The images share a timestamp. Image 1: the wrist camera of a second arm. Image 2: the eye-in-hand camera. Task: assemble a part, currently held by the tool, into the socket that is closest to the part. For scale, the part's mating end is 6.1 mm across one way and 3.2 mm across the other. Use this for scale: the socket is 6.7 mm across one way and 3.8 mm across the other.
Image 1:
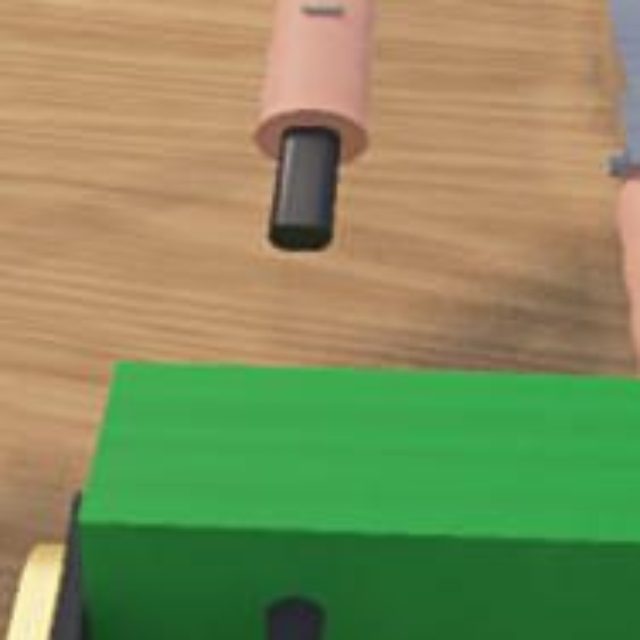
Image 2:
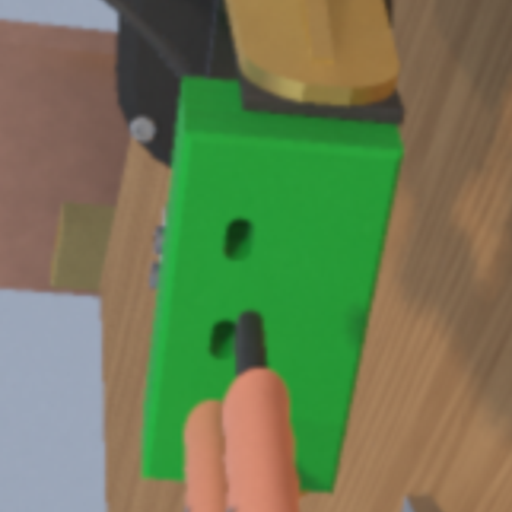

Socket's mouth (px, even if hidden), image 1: (312,443)
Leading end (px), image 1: (299,238)
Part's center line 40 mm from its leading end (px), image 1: (325,16)
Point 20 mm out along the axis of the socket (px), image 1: (327,281)
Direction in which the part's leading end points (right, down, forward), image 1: [-0.05, 0.53, -0.85]
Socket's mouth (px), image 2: (238,240)
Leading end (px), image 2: (248,330)
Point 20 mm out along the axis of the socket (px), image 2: (245,323)
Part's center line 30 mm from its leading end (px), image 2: (262,492)
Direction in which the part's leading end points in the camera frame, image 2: [0.00, -0.54, 0.84]
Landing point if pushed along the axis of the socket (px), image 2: (239,221)
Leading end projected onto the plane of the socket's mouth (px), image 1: (276,439)

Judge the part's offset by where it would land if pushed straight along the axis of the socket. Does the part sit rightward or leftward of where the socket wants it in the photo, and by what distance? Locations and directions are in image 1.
Leftward, 2.9 mm

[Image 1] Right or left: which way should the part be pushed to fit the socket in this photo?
It should be pushed to the right.

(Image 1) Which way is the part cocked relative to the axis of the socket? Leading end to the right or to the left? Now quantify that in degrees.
Right, 0.1 degrees

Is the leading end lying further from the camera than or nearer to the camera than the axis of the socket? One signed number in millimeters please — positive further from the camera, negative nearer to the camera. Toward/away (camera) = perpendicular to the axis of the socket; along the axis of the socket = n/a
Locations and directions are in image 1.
0.0
